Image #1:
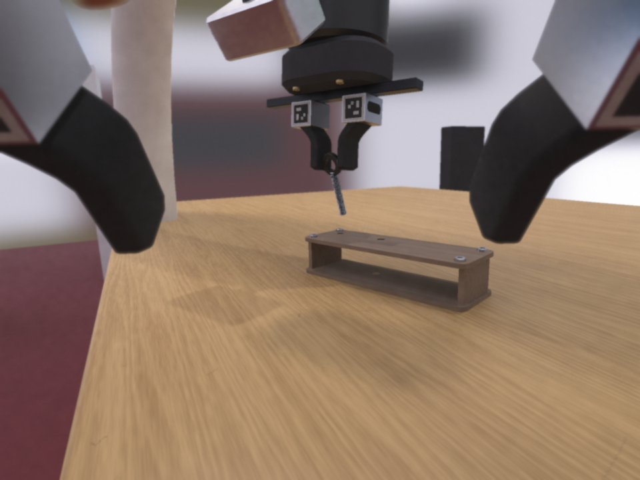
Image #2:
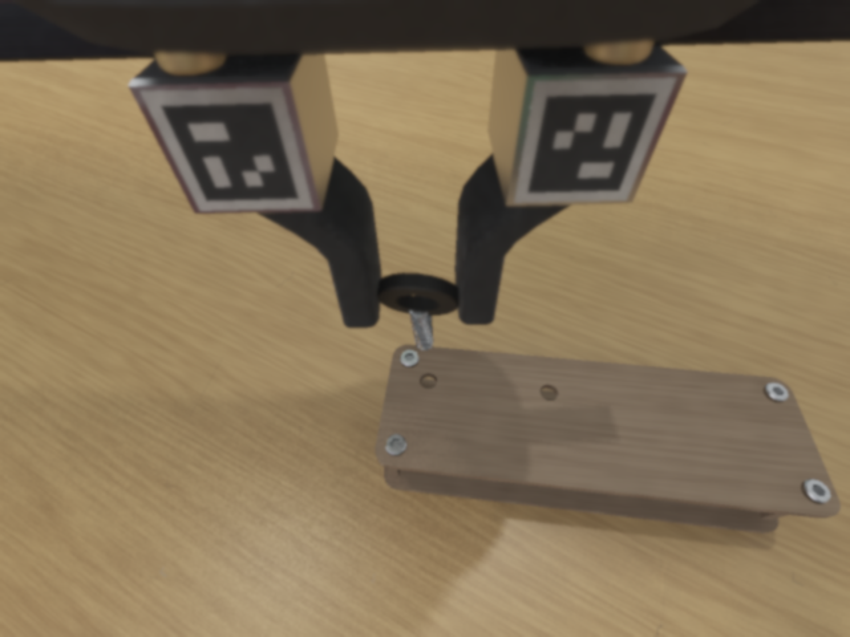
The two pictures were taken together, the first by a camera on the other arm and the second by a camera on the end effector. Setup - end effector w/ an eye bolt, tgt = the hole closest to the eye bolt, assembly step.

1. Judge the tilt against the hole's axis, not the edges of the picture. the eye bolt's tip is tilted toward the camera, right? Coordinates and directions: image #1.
no
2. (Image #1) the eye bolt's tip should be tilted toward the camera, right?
yes
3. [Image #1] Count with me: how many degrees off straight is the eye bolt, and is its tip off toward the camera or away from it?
15 degrees, away from the camera.
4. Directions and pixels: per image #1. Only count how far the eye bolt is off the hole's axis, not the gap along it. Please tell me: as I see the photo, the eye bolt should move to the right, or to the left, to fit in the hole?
To the left
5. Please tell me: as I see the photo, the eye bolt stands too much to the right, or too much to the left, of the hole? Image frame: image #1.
Too much to the right
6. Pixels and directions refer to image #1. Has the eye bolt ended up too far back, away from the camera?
Yes
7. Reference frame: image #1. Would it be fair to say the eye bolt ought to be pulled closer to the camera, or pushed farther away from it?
pulled
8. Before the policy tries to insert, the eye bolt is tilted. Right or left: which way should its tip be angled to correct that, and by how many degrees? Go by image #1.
Left, 11 degrees
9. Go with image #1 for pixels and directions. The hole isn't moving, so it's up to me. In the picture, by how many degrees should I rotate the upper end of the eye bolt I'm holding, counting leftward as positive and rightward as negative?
-11°
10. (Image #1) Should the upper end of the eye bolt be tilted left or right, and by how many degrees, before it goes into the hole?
Right, 11 degrees
